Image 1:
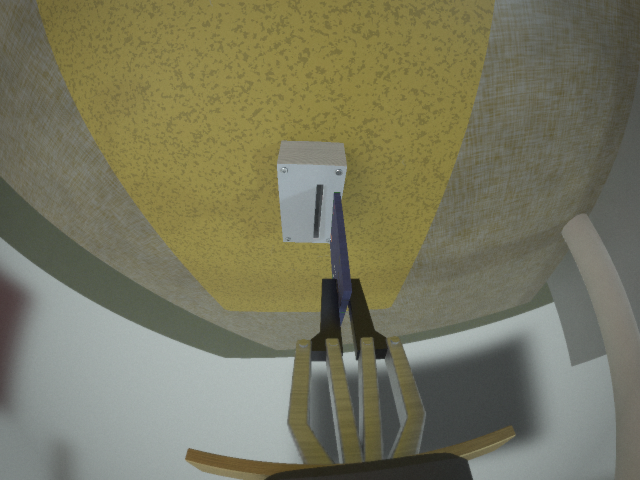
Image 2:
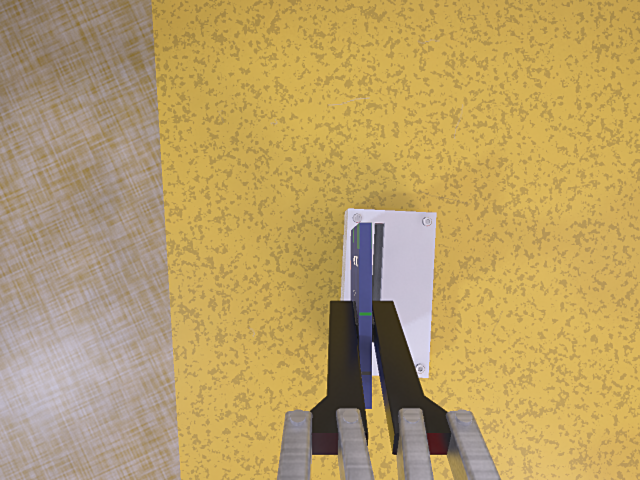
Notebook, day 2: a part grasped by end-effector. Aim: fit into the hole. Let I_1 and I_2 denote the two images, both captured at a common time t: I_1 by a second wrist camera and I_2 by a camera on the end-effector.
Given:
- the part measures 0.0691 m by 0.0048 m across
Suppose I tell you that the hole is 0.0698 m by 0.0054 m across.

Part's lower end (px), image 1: (334, 221)
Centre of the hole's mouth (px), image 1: (317, 214)
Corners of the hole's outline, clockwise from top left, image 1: (316, 184), (323, 185), (318, 238), (313, 238)
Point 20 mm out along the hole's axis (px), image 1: (317, 232)
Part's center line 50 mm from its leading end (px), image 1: (339, 274)
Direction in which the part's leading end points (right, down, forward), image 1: [-0.03, -0.82, 0.57]
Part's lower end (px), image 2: (354, 292)
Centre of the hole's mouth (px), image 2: (376, 282)
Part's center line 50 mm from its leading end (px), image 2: (360, 304)
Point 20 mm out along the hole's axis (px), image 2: (381, 286)
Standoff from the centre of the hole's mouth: 0.0119 m
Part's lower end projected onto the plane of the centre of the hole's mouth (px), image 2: (352, 290)
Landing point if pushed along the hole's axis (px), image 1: (333, 211)
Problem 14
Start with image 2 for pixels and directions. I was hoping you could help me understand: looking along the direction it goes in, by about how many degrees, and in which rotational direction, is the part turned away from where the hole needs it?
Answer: 2.8° counterclockwise
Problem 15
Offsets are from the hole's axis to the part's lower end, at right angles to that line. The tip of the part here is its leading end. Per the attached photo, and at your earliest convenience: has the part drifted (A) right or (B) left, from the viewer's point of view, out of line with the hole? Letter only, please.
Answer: B
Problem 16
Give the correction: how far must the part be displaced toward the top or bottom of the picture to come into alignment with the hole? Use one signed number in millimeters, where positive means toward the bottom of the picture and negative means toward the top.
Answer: -4.6 mm
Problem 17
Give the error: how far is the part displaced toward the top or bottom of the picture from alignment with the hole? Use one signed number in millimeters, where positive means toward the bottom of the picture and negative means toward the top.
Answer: +4.6 mm
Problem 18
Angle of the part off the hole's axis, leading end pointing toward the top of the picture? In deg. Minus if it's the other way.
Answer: -1.0
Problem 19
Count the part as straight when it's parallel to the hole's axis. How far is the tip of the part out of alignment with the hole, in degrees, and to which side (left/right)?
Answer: 1.8 degrees, right
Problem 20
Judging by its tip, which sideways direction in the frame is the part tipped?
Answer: Right
